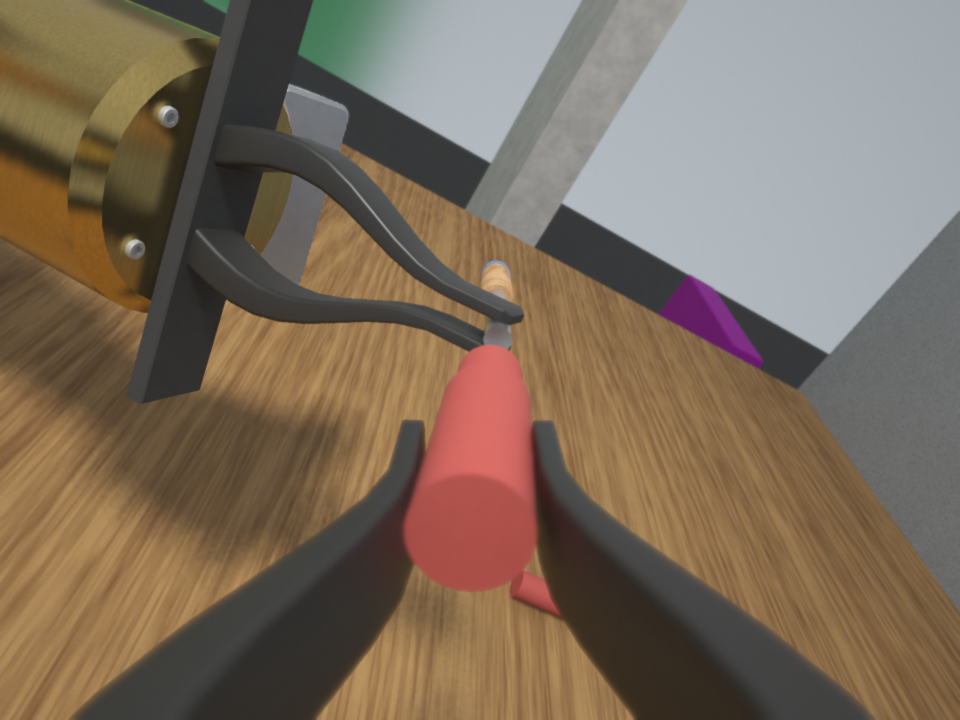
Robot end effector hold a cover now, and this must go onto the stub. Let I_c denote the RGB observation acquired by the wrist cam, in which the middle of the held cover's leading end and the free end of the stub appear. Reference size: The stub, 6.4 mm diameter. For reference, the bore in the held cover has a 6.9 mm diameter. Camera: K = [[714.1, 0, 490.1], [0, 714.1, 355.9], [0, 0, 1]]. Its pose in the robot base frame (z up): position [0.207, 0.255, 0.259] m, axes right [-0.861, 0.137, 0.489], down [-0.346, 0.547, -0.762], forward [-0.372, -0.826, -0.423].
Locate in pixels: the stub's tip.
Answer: [497, 340]

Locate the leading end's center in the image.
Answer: [490, 376]

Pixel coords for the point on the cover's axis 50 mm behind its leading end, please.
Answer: [474, 498]

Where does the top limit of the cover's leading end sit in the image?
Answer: [490, 344]

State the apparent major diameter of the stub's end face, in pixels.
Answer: 28 px

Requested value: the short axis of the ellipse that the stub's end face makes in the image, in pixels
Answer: 27 px

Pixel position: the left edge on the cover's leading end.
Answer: [457, 375]

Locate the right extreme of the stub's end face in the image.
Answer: [511, 340]

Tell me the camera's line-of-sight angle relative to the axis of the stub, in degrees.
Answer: 14.6°

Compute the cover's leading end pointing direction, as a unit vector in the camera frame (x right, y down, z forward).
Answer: [0.04, -0.28, 0.96]

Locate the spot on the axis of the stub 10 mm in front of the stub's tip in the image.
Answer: [498, 352]

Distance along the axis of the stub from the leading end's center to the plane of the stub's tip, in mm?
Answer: Can't tell exactly from nearly end-on: roughly 10 to 27 mm. A side view would settle it.

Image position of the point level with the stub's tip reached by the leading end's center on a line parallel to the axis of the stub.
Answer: [490, 343]

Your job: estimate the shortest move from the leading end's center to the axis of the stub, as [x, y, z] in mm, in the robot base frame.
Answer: [-1.1, 0.0, 1.5]

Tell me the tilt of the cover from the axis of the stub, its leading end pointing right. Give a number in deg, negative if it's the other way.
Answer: 2.1

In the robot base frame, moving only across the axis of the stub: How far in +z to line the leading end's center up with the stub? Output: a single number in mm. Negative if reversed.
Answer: 1

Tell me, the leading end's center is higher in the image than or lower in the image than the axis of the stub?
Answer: lower

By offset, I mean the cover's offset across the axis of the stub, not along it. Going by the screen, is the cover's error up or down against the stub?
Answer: The error is down on the screen.

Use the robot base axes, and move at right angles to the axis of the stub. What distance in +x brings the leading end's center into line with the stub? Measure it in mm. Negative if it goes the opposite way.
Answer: -1

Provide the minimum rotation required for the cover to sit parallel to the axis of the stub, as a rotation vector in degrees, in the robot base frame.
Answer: [1, -1, 2]

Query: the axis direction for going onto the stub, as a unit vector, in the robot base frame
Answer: [-0.26, -0.94, -0.20]

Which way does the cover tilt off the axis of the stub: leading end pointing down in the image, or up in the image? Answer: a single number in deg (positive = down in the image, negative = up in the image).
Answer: -0.4

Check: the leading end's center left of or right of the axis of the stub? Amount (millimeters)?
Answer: left, 2 mm

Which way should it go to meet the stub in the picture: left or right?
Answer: Right

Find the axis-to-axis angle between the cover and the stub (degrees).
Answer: 2.1°
